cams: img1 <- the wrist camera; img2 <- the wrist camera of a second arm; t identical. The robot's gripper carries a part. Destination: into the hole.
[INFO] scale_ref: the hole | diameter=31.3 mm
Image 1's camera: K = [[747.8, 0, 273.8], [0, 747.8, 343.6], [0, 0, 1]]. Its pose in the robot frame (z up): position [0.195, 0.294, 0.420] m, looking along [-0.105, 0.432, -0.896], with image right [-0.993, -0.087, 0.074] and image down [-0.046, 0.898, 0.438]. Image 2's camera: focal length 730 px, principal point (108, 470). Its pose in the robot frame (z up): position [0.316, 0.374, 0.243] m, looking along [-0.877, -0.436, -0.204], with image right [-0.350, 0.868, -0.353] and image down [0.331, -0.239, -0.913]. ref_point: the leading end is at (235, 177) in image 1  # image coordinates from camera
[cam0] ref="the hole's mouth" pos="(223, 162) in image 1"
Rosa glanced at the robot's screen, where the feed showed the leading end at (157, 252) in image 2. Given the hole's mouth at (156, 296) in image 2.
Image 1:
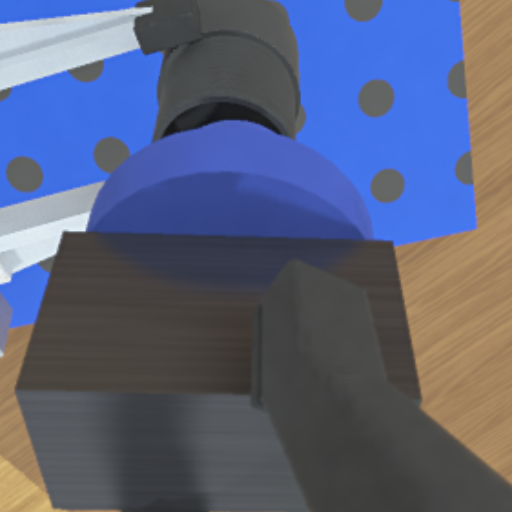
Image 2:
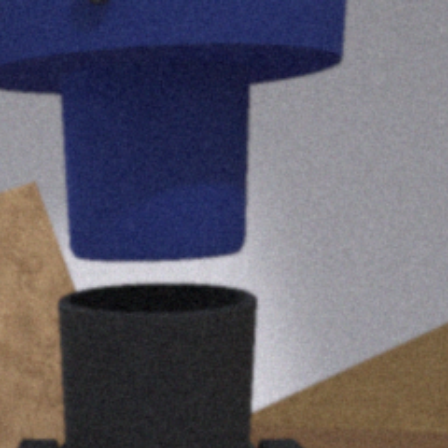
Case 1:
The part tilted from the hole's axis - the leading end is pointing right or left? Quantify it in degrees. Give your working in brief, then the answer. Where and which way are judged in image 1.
Leading end at (235, 177)
50 mm back along its center line: (227, 332)
If it were straight, that would be at (226, 335)
The difference has a component of 1.3 px right
At about 5.45 px/mm, that's 1.3 / 5.45 = 0.2 mm
Its tail end leans asin(0.2 / 50) = 0° that way
Answer: 0°
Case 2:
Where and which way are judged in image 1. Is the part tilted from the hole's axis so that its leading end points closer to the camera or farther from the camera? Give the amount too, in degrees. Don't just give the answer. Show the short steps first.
If it were straight, the part would be seen about 35° from end-on
It's seen about 34° from end-on
Its tail end leans 35 - 34 = 1° closer to the camera, so its leading end points farther from the camera
Answer: farther, 1°
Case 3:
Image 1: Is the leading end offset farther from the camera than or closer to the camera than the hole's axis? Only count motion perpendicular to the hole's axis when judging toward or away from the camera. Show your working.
Image 1: leading end at (235, 177), hole at (223, 162)
Image 2: leading end at (157, 252), hole at (156, 296)
Let g be the gap along the axis, d the offset away from image 1's camera, and s the offset to the right in image 1
s ≈ 3.0 mm
In image 1 it looks 3.1 mm out along the axis: 0.56 g + 0.83 d - 0.01 s = 3.1
In image 2 it looks 7.5 mm out along the axis: 0.99 g - 0.05 d + 0.15 s = 7.5
Solving: g = 7.1 mm, d = -1.0 mm
Answer: closer
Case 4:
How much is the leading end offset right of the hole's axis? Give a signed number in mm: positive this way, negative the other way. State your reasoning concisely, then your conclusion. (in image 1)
Leading end at (235, 177), hole at (223, 162)
Gap along the axis ≈ 7.0 mm
Pushed straight in, it lands at (236, 160)
Its miss has a component of 12.9 px right
Scale that way ≈ 4.24 px/mm
Offset = 12.9 / 4.24 = 3.0 mm
Answer: +3.0
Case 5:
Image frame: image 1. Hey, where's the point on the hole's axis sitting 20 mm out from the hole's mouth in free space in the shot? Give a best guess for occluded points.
(219, 214)
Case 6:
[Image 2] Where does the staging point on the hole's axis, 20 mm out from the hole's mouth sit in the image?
(157, 173)
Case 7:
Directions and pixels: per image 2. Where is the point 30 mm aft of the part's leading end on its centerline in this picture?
(154, 58)
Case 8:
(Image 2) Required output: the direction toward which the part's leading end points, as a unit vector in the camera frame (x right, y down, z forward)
[0.04, 0.93, 0.37]
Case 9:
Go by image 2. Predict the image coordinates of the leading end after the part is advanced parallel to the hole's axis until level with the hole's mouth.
(156, 293)
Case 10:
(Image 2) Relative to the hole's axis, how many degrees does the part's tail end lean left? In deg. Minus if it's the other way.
+1
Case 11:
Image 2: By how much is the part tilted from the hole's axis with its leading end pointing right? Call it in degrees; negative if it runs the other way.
+1
